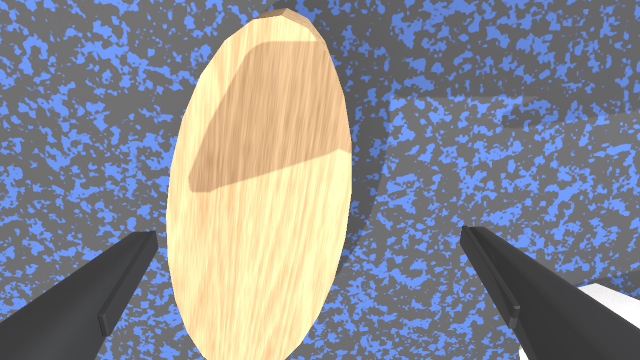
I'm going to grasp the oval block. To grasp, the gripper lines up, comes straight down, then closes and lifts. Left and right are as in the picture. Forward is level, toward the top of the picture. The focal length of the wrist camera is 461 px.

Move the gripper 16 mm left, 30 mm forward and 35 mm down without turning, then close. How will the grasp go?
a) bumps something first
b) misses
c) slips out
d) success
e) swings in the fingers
d
